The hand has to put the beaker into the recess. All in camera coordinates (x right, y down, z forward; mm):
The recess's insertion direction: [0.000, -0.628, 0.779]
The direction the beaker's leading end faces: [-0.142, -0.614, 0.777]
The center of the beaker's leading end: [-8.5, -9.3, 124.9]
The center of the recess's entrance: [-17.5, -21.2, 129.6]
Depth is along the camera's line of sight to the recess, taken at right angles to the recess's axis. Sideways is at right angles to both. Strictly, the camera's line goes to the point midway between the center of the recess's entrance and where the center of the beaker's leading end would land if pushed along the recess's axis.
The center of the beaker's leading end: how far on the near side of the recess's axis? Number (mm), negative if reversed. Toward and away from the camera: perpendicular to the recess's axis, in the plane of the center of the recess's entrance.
-4.4
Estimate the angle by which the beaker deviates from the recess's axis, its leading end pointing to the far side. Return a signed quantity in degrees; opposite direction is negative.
+2
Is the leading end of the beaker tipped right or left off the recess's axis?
Left
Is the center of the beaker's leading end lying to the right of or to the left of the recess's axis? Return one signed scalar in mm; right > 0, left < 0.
+10.0
